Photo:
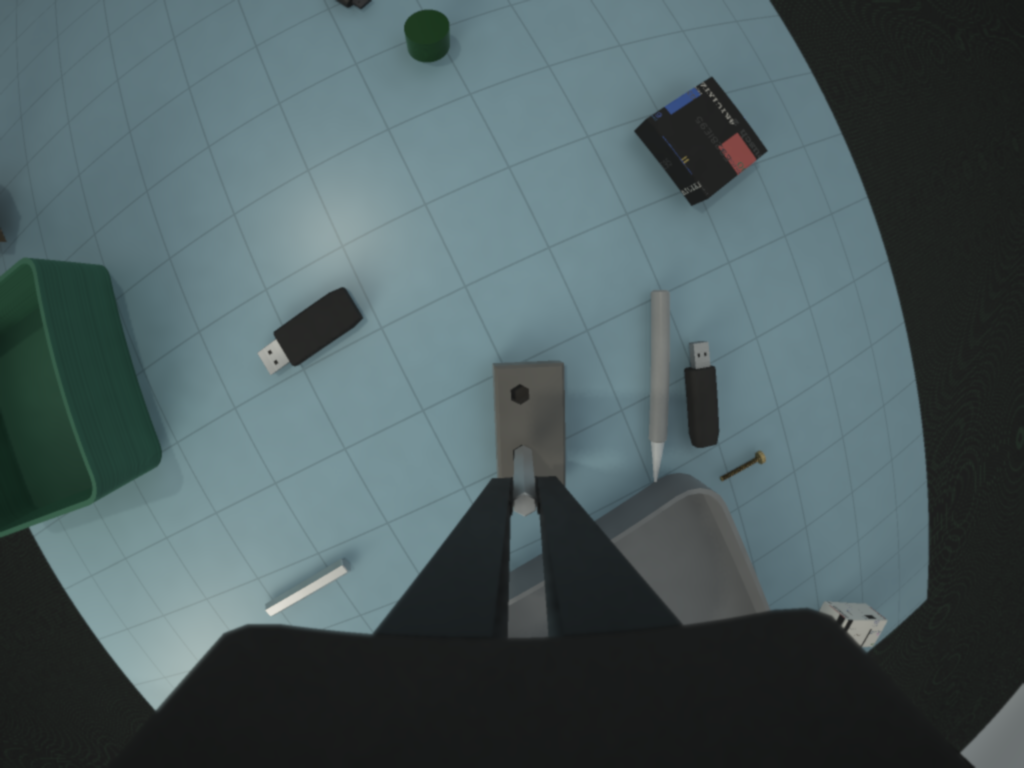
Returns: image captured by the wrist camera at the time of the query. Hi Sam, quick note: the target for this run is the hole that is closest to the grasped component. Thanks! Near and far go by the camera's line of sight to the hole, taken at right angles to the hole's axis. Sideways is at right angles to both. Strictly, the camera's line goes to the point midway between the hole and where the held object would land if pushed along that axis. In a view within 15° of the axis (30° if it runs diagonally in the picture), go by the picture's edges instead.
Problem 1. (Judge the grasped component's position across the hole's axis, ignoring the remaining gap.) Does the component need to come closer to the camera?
No.
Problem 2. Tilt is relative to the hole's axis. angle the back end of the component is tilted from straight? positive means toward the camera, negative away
+2.9°
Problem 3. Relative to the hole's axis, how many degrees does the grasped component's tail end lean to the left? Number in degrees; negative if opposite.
6.2
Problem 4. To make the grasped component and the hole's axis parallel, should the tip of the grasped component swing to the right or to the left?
left
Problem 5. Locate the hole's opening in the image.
(521, 454)
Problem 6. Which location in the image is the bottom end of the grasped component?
(523, 454)
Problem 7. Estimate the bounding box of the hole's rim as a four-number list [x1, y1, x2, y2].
[512, 445, 530, 464]
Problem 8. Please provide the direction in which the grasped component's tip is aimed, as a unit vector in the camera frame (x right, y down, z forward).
[0.04, -0.14, 0.99]
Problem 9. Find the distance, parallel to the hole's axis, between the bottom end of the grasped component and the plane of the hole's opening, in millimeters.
5.0 mm
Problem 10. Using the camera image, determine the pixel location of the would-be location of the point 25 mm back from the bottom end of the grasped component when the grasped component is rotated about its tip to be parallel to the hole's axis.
(531, 473)
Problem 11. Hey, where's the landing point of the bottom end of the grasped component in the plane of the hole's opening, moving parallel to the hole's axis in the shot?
(521, 451)
